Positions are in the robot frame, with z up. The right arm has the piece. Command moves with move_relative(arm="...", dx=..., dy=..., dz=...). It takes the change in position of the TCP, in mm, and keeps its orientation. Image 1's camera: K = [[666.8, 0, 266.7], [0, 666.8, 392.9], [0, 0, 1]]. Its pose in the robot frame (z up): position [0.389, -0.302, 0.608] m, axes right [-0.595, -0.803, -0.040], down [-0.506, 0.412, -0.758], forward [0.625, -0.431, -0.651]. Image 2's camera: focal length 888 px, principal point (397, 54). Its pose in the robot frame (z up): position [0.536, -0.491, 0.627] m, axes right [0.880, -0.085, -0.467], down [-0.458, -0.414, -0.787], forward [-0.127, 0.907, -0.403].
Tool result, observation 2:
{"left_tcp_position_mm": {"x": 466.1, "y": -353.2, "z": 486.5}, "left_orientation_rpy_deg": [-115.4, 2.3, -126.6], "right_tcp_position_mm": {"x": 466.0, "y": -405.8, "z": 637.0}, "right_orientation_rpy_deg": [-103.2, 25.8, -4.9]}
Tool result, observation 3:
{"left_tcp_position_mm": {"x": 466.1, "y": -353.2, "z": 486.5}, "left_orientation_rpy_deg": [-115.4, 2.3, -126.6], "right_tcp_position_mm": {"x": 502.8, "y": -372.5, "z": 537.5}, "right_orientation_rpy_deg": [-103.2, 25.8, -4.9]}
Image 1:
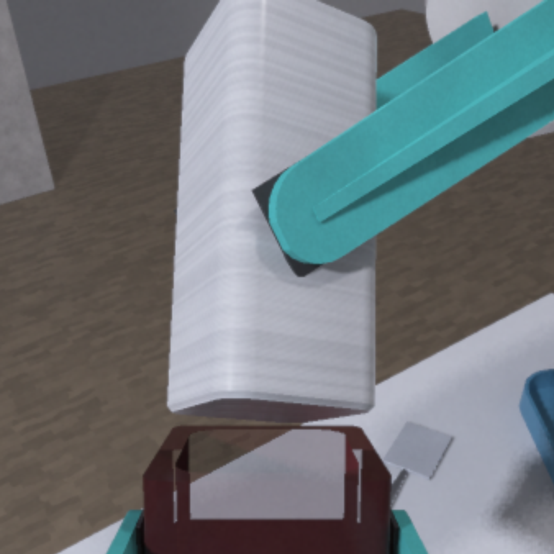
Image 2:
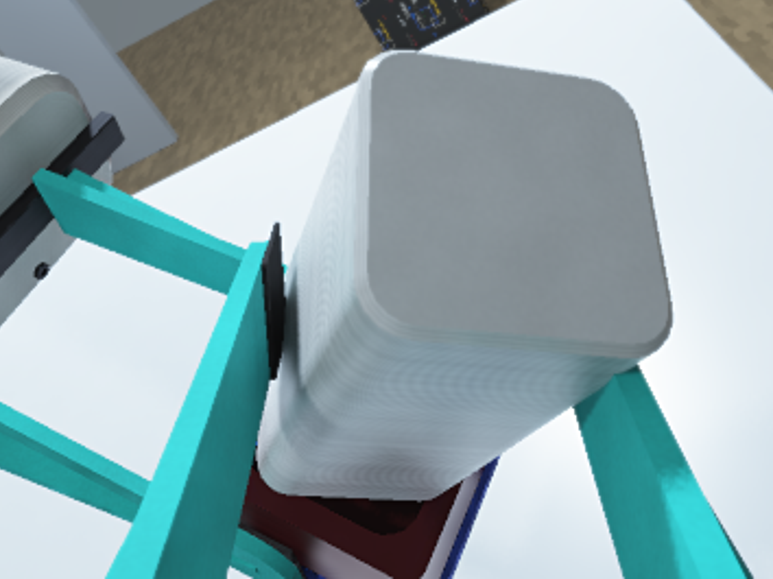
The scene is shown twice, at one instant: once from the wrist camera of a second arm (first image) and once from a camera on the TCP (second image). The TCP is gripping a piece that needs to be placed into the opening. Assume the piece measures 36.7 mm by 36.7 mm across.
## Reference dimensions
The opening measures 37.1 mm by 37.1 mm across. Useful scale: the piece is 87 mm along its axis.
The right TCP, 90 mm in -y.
move_relative(arm="right", dx=0.0, dy=-90.0, dz=0.0)
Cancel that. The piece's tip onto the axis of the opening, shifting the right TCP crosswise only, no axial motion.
move_relative(arm="right", dx=0.1, dy=0.0, dz=0.0)
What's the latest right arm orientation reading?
[-103.2, 25.8, -4.9]
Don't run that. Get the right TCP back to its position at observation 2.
move_relative(arm="right", dx=-36.8, dy=-33.3, dz=99.5)
